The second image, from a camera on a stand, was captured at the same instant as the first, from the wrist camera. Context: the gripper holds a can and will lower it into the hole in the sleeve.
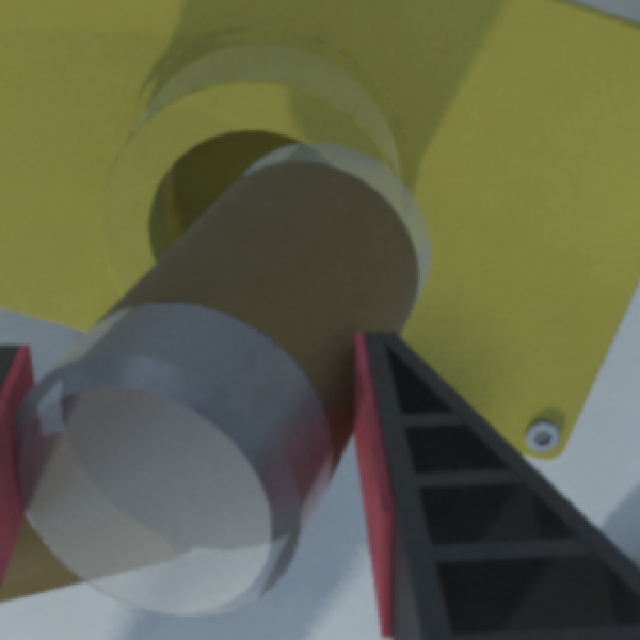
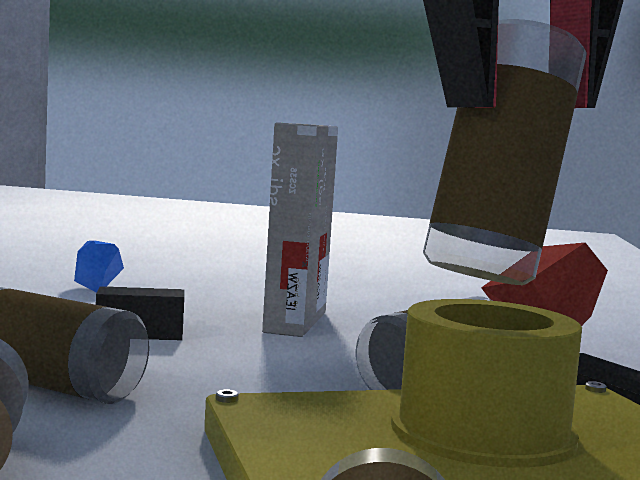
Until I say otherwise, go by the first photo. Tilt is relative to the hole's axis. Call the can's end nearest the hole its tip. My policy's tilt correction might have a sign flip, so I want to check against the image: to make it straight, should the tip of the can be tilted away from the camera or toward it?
The tip should be tilted away from the camera.

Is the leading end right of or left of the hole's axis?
Right

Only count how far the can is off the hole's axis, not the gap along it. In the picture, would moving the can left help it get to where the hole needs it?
Yes

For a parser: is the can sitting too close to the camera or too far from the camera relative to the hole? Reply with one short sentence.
It is too close to the camera.

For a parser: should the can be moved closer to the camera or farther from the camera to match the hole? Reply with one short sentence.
It should be moved farther from the camera.
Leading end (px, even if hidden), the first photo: (329, 239)
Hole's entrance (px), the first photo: (254, 233)
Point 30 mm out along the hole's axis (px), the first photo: (237, 315)
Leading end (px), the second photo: (476, 273)
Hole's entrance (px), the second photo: (493, 316)
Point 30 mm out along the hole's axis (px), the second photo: (504, 199)
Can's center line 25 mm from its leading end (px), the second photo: (499, 174)
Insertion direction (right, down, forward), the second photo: [-0.07, 0.99, 0.13]
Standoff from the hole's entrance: 12.1 mm
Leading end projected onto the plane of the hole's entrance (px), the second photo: (471, 322)
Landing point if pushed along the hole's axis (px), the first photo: (330, 210)

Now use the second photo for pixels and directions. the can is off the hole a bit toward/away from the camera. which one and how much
toward, 10.0 mm

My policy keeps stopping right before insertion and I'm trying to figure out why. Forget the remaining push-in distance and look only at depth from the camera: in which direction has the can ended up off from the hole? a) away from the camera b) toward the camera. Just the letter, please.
b
